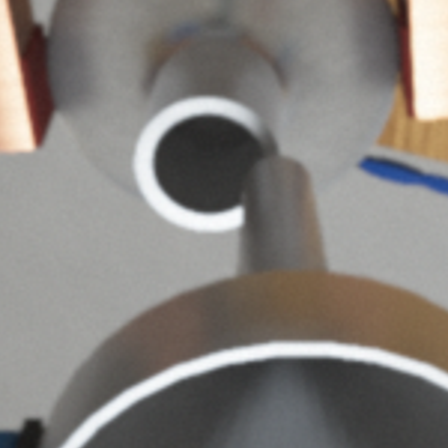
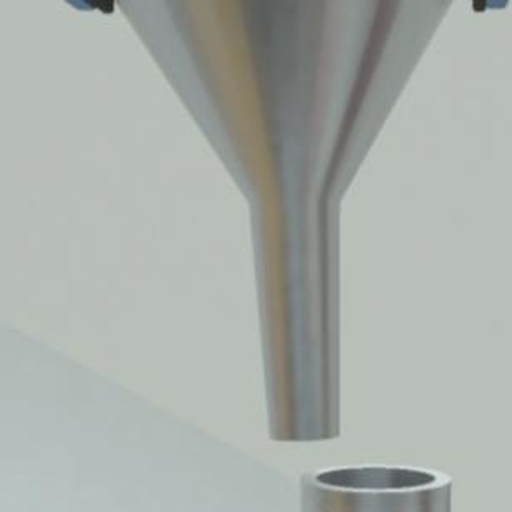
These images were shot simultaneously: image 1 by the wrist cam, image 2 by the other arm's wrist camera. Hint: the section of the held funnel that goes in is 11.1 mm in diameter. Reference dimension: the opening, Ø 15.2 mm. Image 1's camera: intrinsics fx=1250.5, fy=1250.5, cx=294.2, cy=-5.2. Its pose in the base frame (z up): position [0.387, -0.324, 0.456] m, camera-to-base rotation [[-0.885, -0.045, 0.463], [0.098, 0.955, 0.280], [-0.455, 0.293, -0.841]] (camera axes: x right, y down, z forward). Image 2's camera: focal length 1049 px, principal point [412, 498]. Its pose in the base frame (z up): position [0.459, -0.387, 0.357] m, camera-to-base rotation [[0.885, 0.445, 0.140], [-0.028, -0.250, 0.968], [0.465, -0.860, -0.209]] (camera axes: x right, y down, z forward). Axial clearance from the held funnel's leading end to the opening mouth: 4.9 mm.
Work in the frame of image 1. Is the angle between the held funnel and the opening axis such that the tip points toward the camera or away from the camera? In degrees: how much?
0°
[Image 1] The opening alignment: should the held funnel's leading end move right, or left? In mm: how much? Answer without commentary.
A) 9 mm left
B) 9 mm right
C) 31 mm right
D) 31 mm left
A
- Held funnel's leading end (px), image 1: [278, 186]
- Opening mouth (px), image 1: [208, 165]
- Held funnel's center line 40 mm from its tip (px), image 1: [287, 382]
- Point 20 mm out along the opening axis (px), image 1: [197, 243]
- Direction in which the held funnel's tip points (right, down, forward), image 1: [-0.04, -0.34, 0.94]
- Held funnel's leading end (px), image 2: [304, 436]
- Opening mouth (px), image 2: [375, 477]
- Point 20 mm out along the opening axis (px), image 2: [376, 316]
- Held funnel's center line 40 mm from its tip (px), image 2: [290, 103]
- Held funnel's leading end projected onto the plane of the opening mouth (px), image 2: [304, 475]
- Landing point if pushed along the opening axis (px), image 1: [278, 168]
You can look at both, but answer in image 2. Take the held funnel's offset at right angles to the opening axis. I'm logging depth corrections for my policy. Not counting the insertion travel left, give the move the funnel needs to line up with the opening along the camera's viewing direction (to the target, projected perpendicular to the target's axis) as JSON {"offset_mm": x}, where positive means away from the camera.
{"offset_mm": -2}
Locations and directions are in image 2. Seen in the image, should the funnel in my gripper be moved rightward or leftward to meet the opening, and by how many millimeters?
Rightward, 9 mm
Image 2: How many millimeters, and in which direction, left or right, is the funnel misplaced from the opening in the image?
9 mm, left
